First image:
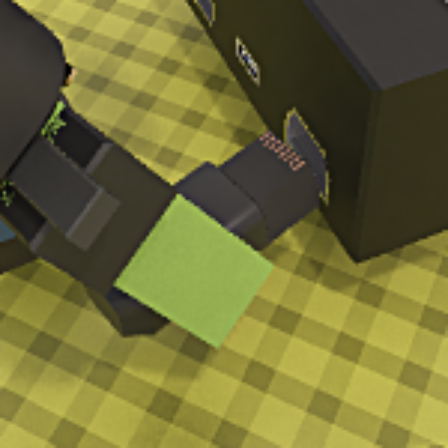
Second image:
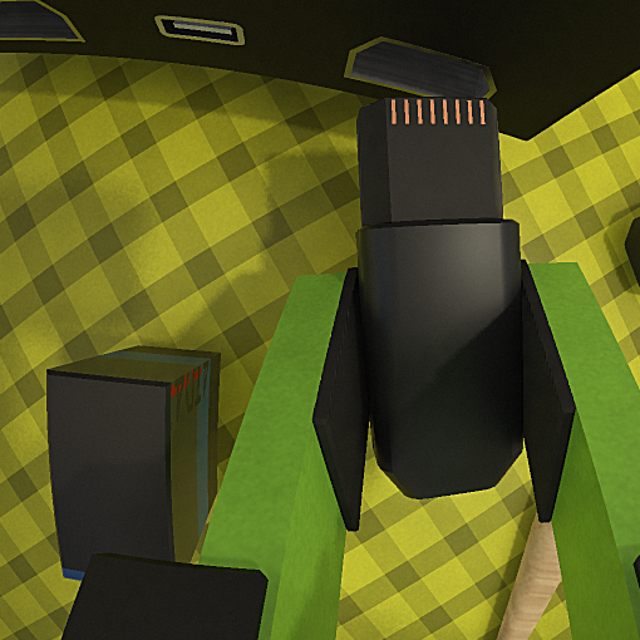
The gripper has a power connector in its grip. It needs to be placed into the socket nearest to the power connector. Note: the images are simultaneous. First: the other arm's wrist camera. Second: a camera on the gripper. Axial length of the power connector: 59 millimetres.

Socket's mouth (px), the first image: [306, 150]
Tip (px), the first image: [290, 162]
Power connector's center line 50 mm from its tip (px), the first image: [132, 281]
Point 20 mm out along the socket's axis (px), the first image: [235, 174]
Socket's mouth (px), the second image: [422, 73]
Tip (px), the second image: [428, 108]
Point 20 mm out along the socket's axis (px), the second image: [396, 193]
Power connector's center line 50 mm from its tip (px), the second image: [444, 429]
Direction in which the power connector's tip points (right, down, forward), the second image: [-0.05, -0.98, -0.19]
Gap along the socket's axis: 5.6 mm
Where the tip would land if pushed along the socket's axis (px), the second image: [435, 77]
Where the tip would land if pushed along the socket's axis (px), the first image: [310, 156]
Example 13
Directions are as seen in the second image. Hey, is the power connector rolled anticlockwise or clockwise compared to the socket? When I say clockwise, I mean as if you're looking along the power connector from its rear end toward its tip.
Anticlockwise
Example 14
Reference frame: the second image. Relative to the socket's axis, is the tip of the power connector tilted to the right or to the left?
Left
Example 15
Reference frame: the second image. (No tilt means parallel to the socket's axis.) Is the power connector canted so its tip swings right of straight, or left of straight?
Left
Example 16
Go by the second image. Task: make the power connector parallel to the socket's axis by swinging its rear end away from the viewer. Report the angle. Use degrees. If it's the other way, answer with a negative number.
-8.8
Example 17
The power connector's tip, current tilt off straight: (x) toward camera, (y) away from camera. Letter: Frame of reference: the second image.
x
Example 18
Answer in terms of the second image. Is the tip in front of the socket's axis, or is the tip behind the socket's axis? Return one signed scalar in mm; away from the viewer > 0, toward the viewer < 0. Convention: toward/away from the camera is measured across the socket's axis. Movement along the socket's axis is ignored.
0.3
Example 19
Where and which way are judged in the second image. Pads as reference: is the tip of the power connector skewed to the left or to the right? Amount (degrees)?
0.0°
